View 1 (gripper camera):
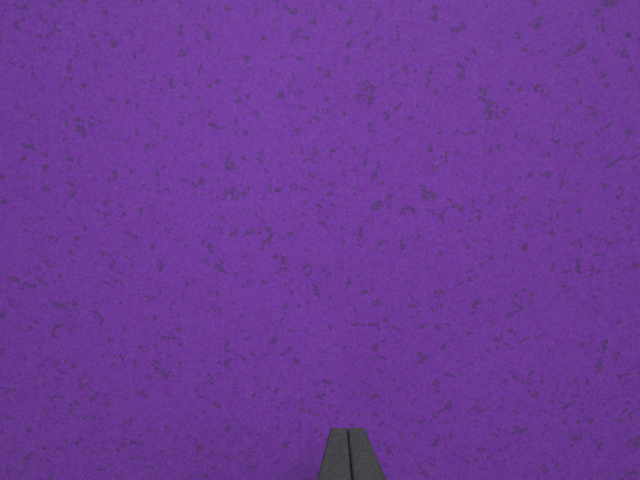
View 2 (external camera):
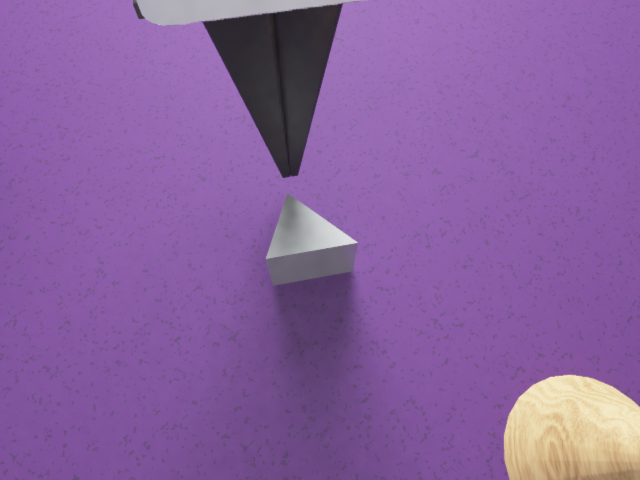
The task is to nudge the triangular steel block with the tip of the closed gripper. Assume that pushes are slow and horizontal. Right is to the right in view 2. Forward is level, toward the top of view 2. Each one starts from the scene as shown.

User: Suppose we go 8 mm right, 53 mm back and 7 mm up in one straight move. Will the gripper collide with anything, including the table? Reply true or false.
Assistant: true

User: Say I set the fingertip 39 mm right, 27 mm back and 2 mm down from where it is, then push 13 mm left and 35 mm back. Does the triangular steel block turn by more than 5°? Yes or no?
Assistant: Yes

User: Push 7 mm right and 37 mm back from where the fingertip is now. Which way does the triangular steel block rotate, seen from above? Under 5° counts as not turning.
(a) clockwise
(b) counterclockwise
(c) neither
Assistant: b

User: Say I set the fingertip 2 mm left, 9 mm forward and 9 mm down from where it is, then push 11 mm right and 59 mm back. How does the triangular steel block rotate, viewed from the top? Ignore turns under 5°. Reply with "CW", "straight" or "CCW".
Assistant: CCW

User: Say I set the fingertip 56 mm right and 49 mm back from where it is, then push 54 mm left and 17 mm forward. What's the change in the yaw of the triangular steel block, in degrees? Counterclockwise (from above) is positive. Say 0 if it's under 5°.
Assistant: 11

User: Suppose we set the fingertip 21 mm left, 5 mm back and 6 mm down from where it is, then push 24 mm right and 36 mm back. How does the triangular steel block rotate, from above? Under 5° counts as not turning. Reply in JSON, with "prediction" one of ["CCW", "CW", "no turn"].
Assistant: {"prediction": "CW"}

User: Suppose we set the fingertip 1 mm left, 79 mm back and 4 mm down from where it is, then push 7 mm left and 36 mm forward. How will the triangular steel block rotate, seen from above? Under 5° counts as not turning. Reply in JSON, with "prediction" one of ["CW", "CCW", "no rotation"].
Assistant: {"prediction": "CW"}

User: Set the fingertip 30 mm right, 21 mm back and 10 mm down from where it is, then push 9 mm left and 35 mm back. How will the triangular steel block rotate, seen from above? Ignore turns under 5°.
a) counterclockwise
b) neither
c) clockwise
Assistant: c
